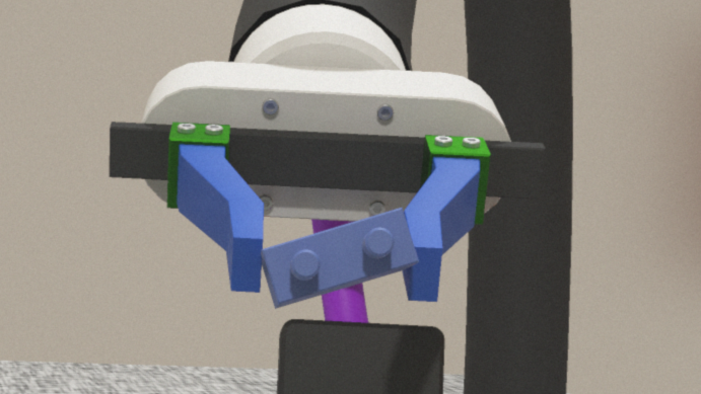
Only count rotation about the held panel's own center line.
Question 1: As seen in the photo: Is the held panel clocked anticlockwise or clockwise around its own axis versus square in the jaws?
anticlockwise
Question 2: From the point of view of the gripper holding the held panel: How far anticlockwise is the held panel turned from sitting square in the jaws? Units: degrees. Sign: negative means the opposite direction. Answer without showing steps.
-20
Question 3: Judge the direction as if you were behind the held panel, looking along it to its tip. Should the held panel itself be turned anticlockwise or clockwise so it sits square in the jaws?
anticlockwise
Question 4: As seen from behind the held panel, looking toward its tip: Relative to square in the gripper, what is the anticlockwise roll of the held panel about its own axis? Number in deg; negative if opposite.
-20
